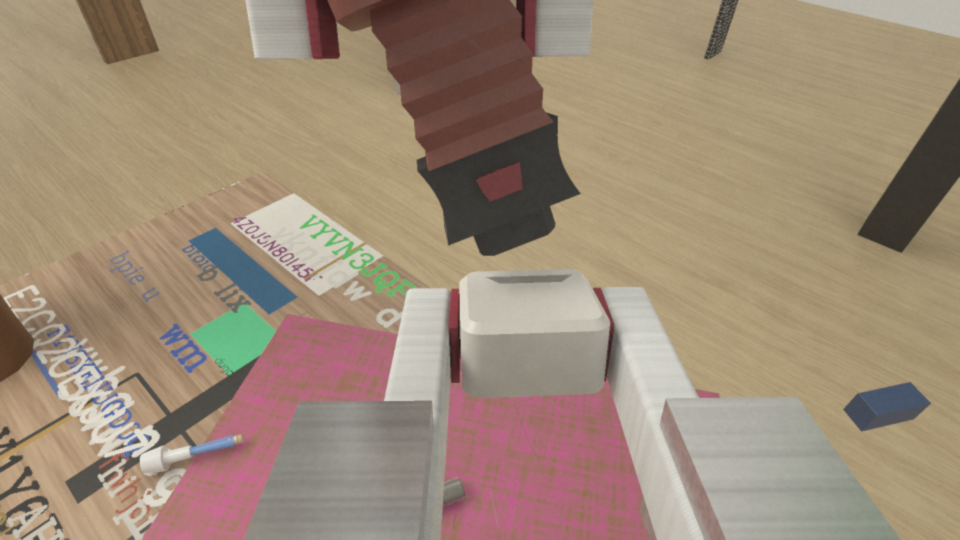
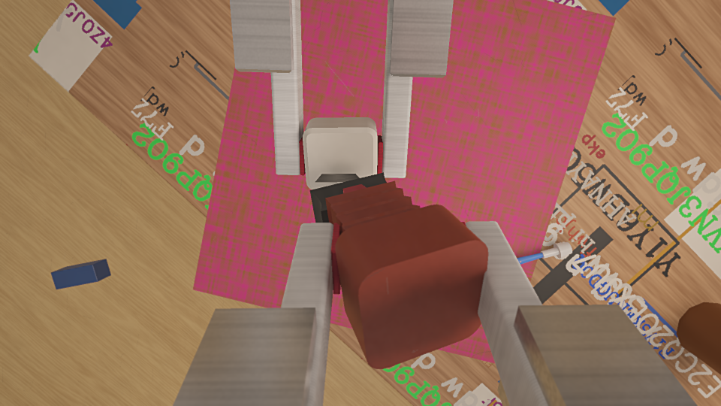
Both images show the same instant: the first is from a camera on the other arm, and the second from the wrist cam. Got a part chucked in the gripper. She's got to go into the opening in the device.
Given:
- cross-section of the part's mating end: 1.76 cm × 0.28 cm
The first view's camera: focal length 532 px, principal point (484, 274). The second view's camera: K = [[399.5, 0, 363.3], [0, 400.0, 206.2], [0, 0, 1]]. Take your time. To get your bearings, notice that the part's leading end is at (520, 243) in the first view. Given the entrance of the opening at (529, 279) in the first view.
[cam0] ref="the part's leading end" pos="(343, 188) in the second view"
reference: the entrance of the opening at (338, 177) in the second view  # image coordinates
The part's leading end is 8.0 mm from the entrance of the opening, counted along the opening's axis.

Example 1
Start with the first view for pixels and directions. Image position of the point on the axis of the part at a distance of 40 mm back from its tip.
(452, 53)
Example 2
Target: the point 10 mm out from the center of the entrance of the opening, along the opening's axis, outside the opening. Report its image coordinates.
(531, 236)
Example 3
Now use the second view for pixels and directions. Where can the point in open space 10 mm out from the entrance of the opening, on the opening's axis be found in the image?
(337, 188)
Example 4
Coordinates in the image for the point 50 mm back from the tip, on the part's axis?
(395, 263)
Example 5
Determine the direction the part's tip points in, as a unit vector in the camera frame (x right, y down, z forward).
[-0.34, -0.46, 0.82]
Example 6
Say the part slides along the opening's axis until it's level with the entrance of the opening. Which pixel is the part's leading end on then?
(344, 180)
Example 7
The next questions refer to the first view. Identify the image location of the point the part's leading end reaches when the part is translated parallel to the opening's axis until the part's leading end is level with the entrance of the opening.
(519, 277)
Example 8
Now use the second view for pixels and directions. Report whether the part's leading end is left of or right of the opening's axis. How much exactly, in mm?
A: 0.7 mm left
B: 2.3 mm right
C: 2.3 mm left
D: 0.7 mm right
B
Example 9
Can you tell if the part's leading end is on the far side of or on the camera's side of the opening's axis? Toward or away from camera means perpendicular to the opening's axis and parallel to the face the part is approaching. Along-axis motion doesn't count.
Far side
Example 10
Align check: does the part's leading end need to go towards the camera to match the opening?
Yes
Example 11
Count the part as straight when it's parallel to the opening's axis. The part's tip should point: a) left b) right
b
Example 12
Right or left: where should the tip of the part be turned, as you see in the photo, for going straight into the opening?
right
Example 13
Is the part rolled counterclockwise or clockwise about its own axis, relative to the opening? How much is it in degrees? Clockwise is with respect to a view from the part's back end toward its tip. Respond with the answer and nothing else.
Counterclockwise, 5°
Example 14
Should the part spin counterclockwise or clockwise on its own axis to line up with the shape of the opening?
Clockwise
